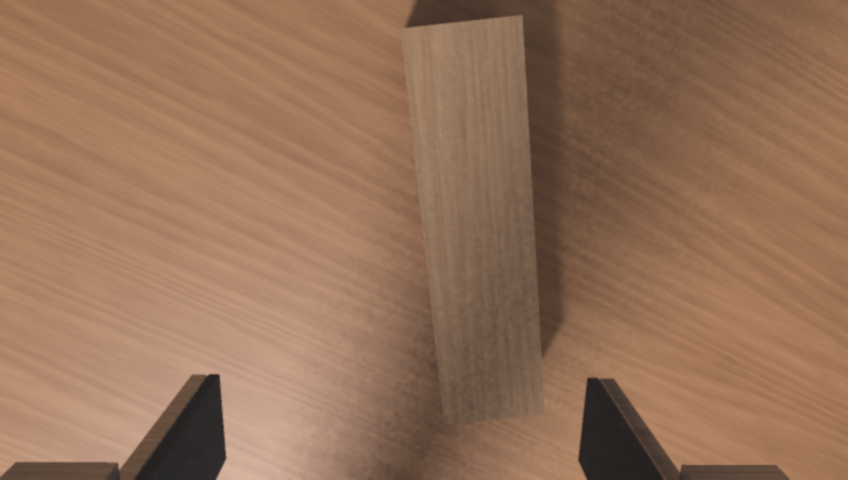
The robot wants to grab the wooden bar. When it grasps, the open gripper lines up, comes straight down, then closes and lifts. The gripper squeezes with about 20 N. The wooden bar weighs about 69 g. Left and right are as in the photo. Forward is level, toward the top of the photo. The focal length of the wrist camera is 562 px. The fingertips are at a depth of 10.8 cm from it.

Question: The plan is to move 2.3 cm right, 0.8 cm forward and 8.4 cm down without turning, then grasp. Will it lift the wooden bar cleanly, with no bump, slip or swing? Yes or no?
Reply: Yes

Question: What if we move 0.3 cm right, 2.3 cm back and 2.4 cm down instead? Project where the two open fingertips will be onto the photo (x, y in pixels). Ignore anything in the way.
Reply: (277, 441) and (558, 443)

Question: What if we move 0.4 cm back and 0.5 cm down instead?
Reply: (234, 420) and (574, 422)

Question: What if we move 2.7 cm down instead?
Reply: (260, 351) and (548, 354)
